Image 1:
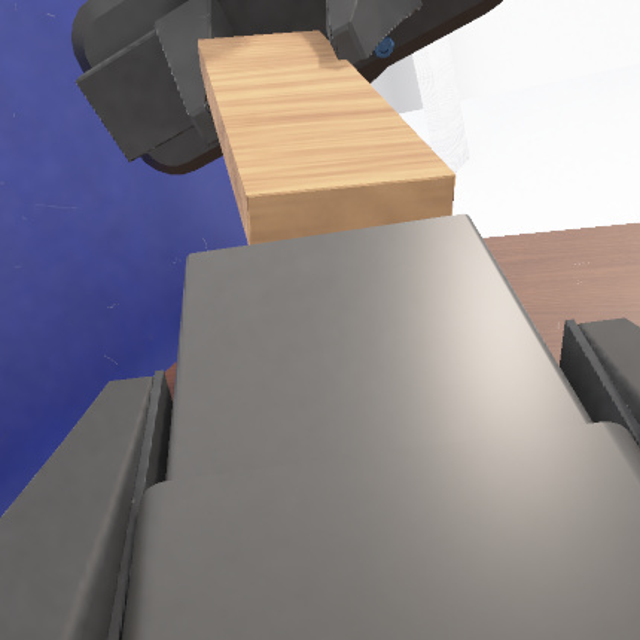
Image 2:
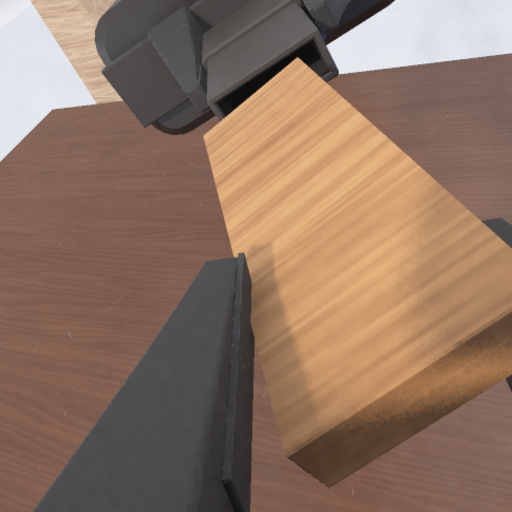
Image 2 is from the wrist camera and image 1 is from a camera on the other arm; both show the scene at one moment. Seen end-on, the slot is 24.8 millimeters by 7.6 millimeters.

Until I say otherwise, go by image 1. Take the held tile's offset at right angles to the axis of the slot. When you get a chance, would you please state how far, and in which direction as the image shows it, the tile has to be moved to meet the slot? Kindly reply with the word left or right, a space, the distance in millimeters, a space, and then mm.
left 4 mm

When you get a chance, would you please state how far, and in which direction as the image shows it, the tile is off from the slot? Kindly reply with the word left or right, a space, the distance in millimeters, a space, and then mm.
right 4 mm

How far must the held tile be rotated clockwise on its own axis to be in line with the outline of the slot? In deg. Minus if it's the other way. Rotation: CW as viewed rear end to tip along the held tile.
5

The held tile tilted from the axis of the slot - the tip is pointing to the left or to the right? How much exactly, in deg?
6° right

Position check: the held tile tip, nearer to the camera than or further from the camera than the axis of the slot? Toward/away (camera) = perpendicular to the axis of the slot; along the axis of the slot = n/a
Nearer

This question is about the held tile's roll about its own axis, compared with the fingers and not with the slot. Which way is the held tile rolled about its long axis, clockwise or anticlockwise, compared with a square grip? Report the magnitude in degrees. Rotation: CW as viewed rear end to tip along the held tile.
26° anticlockwise
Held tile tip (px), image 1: [352, 214]
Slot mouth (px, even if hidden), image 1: [331, 281]
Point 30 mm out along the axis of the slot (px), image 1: [307, 172]
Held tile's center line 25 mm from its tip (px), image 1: [312, 144]
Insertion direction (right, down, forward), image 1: [0.06, 0.63, -0.77]
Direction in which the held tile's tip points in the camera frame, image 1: [0.16, 0.61, -0.78]
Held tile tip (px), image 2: [259, 110]
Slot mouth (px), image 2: [273, 87]
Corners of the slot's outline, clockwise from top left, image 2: [216, 103], [314, 39], [330, 71], [235, 132]
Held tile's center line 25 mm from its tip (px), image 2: [284, 152]
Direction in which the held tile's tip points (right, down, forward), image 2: [-0.21, -0.57, 0.80]
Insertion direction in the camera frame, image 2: [-0.12, -0.61, 0.78]
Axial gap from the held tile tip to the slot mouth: 12 mm
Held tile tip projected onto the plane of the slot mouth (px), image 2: [255, 92]
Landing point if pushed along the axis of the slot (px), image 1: [368, 264]
